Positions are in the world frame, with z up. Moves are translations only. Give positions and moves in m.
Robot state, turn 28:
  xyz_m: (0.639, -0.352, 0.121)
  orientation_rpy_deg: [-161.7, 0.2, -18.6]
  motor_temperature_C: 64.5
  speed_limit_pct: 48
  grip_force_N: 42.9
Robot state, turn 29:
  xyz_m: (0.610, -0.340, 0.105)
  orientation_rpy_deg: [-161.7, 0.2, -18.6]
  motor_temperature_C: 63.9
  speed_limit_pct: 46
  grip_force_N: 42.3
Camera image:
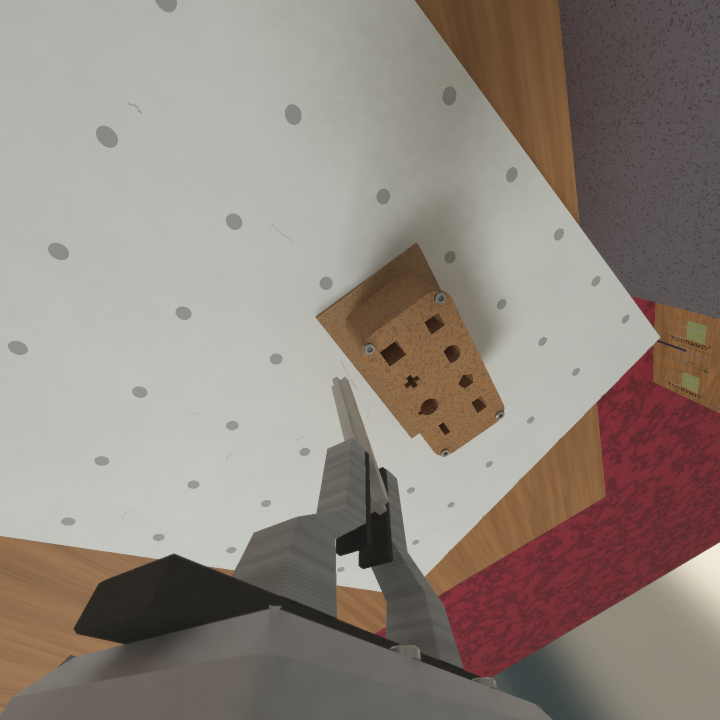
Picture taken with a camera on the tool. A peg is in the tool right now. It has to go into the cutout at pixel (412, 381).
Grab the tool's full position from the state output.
(0.610, -0.340, 0.105)
